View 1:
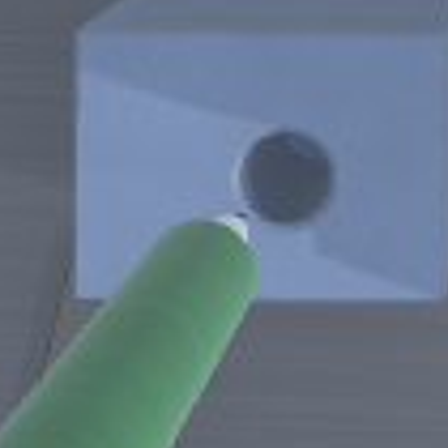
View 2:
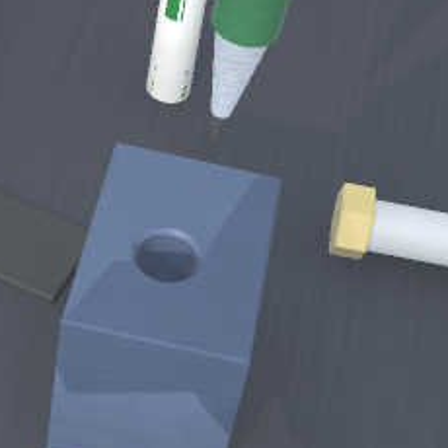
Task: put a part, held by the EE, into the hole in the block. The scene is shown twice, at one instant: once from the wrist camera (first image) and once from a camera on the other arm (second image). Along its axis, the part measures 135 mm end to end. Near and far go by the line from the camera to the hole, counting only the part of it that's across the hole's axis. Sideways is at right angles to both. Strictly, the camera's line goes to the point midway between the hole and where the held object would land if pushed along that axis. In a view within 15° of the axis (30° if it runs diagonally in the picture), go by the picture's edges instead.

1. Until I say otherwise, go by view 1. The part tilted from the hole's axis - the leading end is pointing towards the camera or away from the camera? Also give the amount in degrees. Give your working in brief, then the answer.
If it were straight, the part would be seen about 18° from end-on
It's seen about 15° from end-on
Its tail end leans 18 - 15 = 3° towards the camera, so its leading end points away from the camera
=> 3° away
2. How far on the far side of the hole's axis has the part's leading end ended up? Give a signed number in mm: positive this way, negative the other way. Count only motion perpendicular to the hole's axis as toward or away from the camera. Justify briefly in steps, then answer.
View 1: leading end at [240, 217], hole at [284, 180]
View 2: leading end at [213, 137], hole at [167, 255]
Let g be the gap along the axis, d the offset away from view 1's camera, and s the offset to the right in view 1
s ≈ -2.4 mm
In view 1 it looks 6.6 mm out along the axis: 0.29 g + 0.96 d + 0.01 s = 6.6
In view 2 it looks 24.0 mm out along the axis: 0.66 g + 0.42 d - 0.63 s = 24.0
Solving: g = 36.7 mm, d = -4.2 mm
=> -4.2
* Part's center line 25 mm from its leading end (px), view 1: [207, 265]
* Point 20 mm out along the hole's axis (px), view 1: [261, 217]
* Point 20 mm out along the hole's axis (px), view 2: [179, 190]
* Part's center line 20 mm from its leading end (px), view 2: [234, 63]
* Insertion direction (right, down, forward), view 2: [-0.13, 0.71, 0.69]
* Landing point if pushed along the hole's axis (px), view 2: [188, 259]
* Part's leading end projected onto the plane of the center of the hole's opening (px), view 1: [284, 148]
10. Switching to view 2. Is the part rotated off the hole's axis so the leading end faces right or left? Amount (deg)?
3° left
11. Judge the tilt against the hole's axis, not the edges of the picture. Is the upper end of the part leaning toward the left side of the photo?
No
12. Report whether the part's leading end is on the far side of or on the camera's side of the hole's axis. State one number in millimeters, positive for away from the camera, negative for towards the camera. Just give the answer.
-0.1
